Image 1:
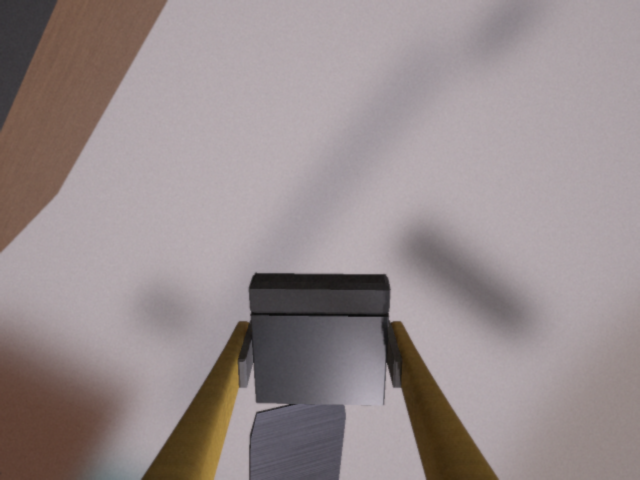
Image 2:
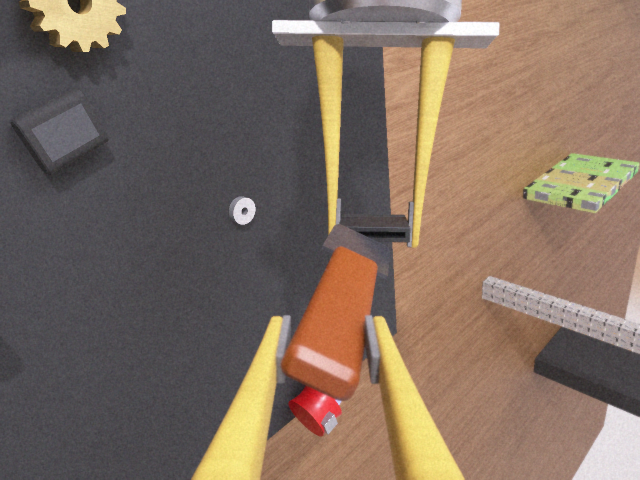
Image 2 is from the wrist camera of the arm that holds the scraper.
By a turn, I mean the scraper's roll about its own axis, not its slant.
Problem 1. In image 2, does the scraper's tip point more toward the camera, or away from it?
away
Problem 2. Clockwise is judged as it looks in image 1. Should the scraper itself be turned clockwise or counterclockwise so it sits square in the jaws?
clockwise
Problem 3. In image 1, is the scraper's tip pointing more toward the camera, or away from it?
toward
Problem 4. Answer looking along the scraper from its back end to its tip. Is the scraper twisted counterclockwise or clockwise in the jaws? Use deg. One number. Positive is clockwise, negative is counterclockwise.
24
